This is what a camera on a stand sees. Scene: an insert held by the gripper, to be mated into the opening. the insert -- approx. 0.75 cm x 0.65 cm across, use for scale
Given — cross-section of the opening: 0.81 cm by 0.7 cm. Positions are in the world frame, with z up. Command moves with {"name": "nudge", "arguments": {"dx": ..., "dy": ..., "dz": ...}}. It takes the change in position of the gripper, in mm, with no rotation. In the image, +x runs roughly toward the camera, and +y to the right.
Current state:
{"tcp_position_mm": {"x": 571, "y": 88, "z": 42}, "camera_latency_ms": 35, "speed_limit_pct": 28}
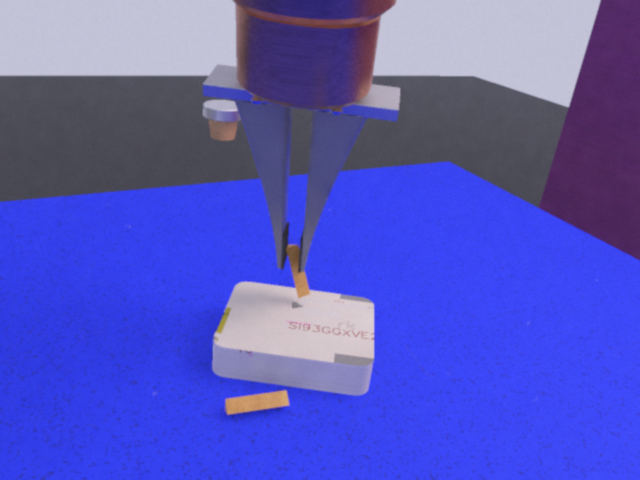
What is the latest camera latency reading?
35 ms
